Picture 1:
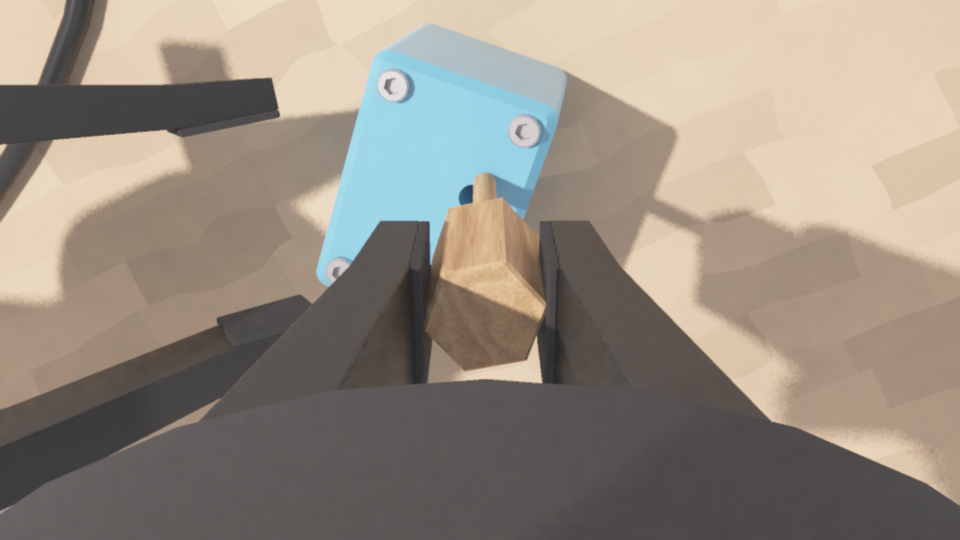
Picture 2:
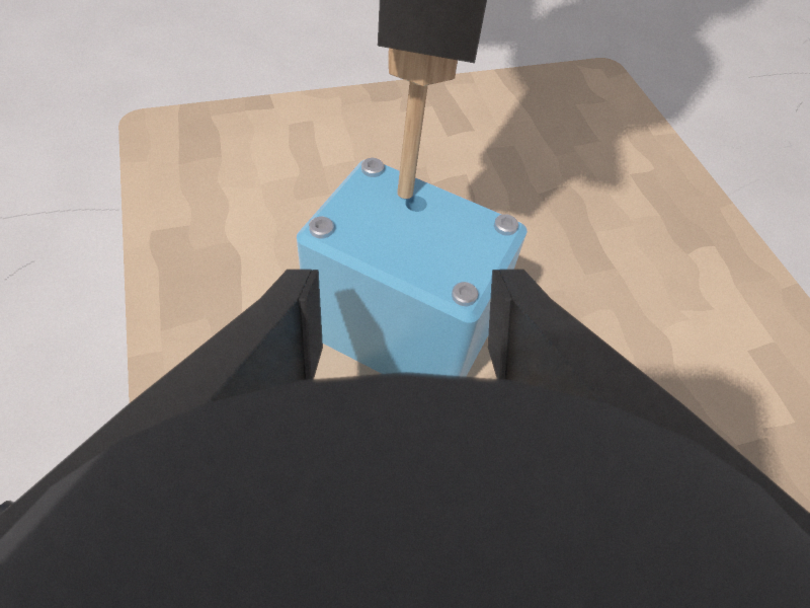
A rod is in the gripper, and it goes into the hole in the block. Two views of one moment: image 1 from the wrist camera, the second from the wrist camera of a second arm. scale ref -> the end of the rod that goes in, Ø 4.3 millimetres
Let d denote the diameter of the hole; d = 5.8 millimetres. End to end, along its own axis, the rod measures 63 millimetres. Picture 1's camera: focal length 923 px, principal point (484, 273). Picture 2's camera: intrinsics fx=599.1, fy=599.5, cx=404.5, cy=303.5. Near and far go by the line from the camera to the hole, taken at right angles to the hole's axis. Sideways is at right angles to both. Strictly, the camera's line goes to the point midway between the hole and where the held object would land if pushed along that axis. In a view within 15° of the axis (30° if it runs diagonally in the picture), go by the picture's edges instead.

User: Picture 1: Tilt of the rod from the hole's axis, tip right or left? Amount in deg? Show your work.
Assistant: Tip at (484, 182)
50 mm back along its center line: (484, 280)
If it were straight, that would be at (442, 278)
The difference has a component of 39.8 px right
At about 6.99 px/mm, that's 39.8 / 6.99 = 5.7 mm
Its back end leans asin(5.7 / 50) = 7° that way, so its tip points left
Final answer: 7° left
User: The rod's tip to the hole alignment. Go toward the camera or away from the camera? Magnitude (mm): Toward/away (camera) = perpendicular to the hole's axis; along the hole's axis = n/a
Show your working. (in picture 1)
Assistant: Picture 1: tip at (484, 182), hole at (473, 198)
Picture 2: tip at (405, 194), hole at (416, 203)
Let g be the gap along the axis, d the offset away from picture 1's camera, and s the offset to the right in picture 1
s ≈ 0.7 mm
In picture 1 it looks -3.8 mm out along the axis: 0.32 g + 0.95 d - 0.01 s = -3.8
In picture 2 it looks 2.1 mm out along the axis: 0.7 g - 0.33 d + 0.63 s = 2.1
Solving: g = 0.4 mm, d = -4.1 mm
Final answer: 4.1 mm away
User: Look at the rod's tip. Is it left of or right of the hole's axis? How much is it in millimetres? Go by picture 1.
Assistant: 0.7 mm right
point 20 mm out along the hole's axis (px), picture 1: (458, 231)
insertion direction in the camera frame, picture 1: [0.12, -0.36, 0.92]
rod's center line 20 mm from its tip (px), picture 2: (413, 128)
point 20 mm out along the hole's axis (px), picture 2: (423, 144)
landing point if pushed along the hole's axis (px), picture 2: (404, 195)
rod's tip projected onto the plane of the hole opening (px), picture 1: (484, 182)
